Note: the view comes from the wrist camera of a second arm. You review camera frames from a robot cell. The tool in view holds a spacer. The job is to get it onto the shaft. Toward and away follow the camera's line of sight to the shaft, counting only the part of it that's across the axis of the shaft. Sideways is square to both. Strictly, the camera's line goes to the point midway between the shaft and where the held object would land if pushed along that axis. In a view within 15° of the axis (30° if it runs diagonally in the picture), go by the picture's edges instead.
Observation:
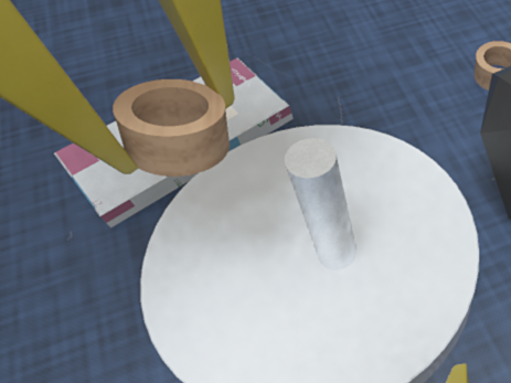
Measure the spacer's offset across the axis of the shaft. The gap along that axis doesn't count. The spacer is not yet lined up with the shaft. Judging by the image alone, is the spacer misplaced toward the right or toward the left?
Toward the left

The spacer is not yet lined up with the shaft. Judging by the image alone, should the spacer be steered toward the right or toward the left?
Toward the right

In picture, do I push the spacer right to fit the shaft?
Yes

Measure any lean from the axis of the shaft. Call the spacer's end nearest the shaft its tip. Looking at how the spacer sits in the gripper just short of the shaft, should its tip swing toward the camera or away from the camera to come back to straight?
Its tip should swing 7° away from the camera.

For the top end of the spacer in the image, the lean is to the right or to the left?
right

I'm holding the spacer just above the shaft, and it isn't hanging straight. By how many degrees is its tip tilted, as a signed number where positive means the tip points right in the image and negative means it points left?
-14°

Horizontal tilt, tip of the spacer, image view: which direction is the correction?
Right
